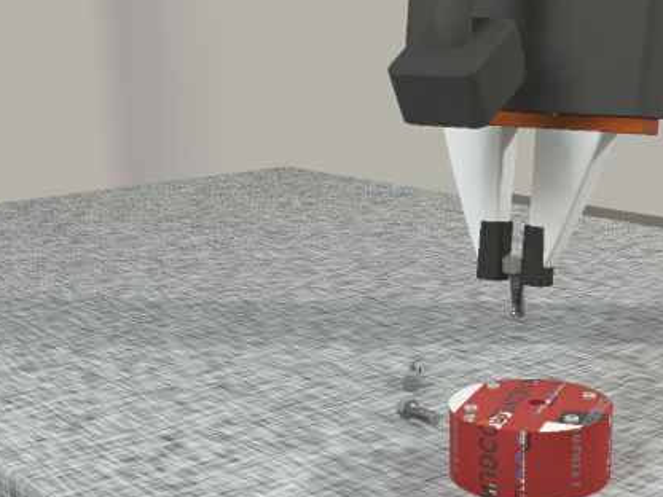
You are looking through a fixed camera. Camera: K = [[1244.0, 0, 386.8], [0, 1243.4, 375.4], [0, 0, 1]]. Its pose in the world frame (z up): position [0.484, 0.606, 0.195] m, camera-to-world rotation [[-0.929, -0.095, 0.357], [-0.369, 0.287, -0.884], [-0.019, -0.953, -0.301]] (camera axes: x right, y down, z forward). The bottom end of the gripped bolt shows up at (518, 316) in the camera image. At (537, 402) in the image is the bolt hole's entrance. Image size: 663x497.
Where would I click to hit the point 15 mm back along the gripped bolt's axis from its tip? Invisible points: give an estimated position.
(516, 280)
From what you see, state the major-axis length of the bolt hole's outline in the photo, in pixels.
18
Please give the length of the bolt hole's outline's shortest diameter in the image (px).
6
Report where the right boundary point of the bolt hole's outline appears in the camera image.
(546, 402)
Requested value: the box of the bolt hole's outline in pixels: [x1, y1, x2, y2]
[527, 399, 546, 405]
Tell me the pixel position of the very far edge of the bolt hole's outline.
(537, 399)
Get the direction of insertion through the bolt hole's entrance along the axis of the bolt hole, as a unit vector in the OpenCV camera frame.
[0.02, 0.95, 0.30]
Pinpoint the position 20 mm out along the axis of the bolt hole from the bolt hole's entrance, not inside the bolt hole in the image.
(537, 355)
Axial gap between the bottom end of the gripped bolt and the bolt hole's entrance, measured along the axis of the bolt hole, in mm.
37 mm
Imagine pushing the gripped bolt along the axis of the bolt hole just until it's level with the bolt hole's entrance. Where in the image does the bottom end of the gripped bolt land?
(517, 403)
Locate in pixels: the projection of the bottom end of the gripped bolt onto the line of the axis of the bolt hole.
(538, 315)
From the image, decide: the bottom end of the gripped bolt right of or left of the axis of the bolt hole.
Left
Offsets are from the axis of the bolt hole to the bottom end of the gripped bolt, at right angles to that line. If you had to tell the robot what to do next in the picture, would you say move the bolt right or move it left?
I'd say move it right.
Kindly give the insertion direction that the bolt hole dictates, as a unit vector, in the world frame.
[0.00, 0.00, -1.00]
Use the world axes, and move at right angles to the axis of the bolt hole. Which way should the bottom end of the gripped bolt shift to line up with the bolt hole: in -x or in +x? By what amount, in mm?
7 mm -x
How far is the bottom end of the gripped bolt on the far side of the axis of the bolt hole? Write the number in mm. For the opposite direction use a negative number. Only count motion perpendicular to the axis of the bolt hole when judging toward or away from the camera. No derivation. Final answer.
-2
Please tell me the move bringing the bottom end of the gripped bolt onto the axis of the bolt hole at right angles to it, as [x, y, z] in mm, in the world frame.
[-7.1, -4.0, 0.0]
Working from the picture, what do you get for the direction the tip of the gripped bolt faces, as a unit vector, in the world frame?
[-0.07, 0.01, -1.00]
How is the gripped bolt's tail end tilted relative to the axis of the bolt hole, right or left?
Left
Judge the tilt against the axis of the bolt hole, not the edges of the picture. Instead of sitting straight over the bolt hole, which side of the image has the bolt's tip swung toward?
Right
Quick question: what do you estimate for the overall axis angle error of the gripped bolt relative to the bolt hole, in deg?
4
